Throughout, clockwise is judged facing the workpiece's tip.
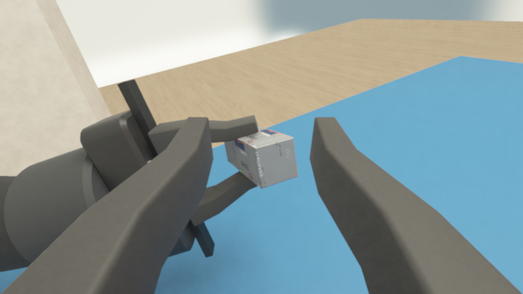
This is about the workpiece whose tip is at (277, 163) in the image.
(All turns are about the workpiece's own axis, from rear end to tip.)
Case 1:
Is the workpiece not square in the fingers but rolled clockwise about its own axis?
yes
